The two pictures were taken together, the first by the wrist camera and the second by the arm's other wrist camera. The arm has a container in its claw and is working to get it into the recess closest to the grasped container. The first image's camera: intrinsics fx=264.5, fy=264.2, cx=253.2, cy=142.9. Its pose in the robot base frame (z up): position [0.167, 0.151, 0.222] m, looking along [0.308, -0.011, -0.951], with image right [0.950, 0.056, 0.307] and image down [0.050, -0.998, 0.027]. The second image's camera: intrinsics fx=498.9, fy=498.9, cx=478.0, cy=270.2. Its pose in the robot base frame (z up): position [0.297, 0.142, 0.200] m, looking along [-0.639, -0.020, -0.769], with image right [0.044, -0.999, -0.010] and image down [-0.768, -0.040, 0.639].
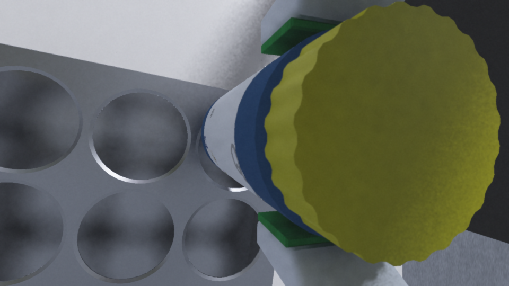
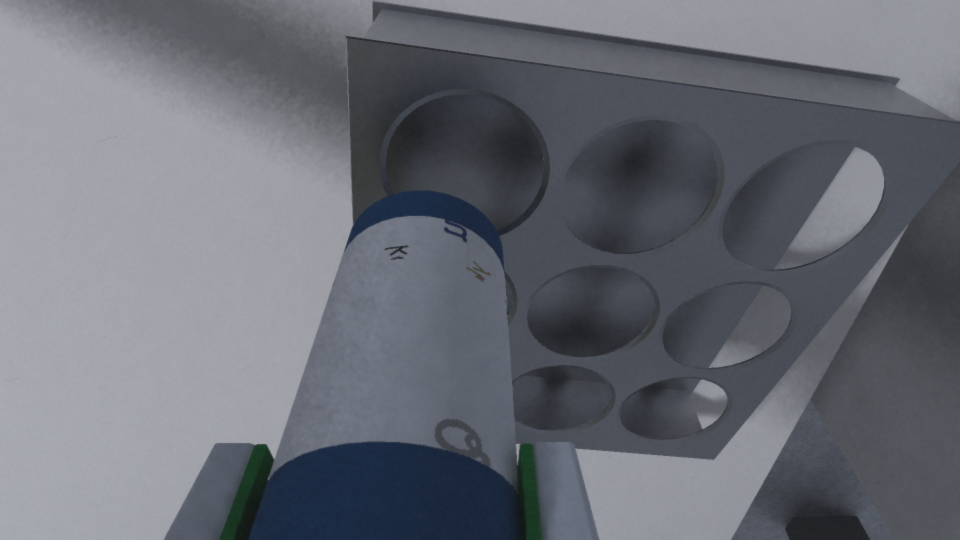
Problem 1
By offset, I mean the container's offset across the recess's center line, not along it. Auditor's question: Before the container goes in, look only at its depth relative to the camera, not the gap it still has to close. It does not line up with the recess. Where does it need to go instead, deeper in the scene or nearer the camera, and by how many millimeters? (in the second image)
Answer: Nearer the camera, 8 mm
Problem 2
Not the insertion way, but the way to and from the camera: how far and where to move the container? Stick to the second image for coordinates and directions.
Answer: 8 mm closer to the camera
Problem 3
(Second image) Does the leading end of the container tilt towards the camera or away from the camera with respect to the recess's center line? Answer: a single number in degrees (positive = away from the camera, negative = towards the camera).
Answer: 0
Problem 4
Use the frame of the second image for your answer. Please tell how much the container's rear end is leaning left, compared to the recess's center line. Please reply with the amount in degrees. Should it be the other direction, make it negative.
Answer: -1
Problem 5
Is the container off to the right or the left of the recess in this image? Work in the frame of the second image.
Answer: The left
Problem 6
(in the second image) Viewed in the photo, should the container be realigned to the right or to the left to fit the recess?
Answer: Right
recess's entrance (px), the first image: (238, 149)
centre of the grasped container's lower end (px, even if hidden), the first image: (242, 133)
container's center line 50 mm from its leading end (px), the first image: (278, 134)
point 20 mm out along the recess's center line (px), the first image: (246, 150)
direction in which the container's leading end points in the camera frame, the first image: [-0.30, -0.04, 0.95]
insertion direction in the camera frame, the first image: [-0.31, -0.03, 0.95]
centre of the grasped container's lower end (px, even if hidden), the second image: (426, 253)
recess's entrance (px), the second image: (464, 173)
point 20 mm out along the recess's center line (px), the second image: (462, 205)
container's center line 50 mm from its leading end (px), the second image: (409, 392)
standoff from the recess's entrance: 0.036 m
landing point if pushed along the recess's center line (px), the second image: (435, 191)
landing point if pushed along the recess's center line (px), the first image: (228, 133)
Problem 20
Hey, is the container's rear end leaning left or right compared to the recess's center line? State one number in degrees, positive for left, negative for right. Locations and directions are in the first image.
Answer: 0
